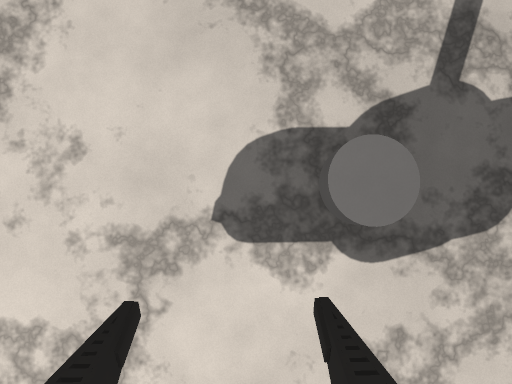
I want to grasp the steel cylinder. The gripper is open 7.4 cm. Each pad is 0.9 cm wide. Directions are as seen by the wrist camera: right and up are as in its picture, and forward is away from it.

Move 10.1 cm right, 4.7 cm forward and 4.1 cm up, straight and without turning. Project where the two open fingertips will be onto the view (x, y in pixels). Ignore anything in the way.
(349, 206) and (480, 204)

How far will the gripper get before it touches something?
About 10.9 cm

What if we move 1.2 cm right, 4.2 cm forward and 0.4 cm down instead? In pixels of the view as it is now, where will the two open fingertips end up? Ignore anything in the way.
(187, 290) and (322, 288)

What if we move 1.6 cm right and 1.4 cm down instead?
(178, 340) and (351, 336)

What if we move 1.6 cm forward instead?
(151, 297) and (308, 294)
